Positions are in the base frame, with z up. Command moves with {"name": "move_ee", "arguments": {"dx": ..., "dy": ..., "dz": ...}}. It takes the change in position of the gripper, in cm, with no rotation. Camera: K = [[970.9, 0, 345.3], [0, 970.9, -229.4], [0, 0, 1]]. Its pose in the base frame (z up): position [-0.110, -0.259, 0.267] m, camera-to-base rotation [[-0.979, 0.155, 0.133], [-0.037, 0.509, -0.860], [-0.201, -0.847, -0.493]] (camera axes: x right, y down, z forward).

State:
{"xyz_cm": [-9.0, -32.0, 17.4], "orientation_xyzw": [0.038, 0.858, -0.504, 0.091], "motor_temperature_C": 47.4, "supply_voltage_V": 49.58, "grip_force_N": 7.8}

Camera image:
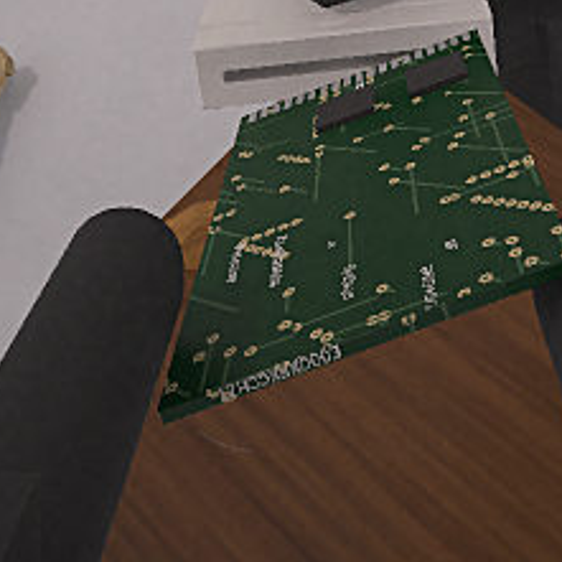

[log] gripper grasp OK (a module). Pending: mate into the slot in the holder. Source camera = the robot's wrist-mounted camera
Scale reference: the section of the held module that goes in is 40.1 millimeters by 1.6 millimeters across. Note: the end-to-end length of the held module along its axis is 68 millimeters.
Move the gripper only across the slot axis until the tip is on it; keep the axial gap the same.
{"name": "move_ee", "arguments": {"dx": 0.2, "dy": 0.0, "dz": 0.0}}
